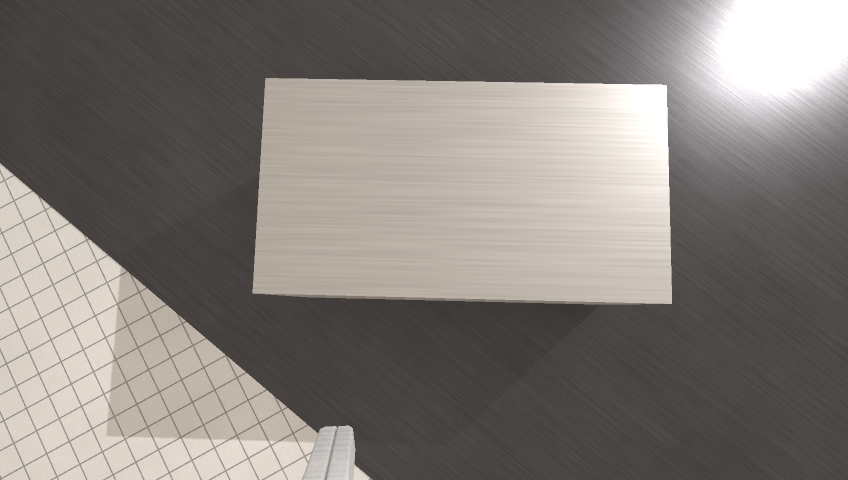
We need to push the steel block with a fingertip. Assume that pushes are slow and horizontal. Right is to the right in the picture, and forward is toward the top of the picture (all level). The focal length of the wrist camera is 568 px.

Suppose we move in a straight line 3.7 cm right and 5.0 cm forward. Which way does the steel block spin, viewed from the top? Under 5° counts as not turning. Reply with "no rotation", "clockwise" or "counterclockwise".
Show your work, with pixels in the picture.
The push goes from (338, 435) to (490, 230).
In the picture, it goes mostly up.
The center of mass is at (457, 208). Projected to the push's height, it's at (461, 192).
The push's line passes right of the center of mass.
Pushing up, right of the center of mass, turns it counterclockwise.
Answer: counterclockwise

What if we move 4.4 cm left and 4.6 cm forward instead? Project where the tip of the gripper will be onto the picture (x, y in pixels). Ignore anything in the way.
(166, 248)

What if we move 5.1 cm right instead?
(551, 436)
